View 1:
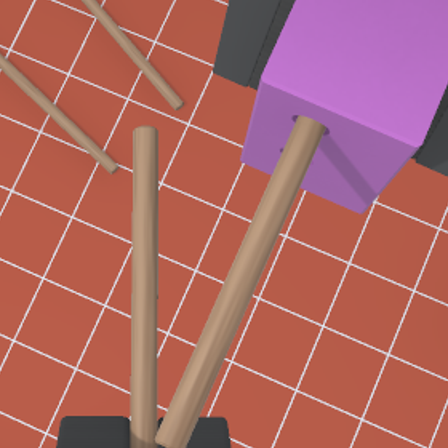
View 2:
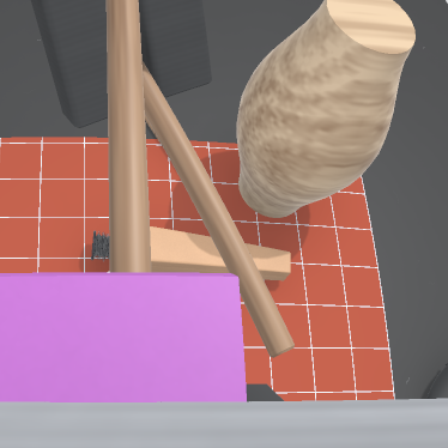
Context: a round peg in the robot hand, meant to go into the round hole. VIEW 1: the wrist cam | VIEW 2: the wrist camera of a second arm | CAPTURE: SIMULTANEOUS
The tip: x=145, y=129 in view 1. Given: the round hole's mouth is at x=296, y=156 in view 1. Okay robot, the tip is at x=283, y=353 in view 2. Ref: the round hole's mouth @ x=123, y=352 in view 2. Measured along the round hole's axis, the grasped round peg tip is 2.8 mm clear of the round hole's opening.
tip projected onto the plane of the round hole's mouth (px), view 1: x=152, y=114
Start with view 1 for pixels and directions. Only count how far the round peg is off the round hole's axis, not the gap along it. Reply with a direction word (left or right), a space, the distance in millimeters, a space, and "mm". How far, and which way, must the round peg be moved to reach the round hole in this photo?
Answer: right 23.2 mm
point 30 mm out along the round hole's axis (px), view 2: x=119, y=145
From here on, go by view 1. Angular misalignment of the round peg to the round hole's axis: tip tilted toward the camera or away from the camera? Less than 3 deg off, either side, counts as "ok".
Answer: away
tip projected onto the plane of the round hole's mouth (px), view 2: x=284, y=371
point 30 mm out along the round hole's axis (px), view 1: x=216, y=338
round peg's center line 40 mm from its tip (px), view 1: x=144, y=375
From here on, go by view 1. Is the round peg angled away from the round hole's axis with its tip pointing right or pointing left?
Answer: left
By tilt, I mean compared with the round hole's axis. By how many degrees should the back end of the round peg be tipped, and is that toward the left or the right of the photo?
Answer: 23.7°, toward the left.
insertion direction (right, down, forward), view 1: [0.41, -0.89, 0.18]
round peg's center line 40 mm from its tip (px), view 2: x=165, y=124
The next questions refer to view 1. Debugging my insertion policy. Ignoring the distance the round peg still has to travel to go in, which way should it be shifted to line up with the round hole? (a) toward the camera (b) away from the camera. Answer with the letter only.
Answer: a
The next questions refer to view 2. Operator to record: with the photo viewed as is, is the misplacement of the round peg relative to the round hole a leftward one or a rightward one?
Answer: Rightward
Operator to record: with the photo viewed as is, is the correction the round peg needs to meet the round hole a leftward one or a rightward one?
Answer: Leftward
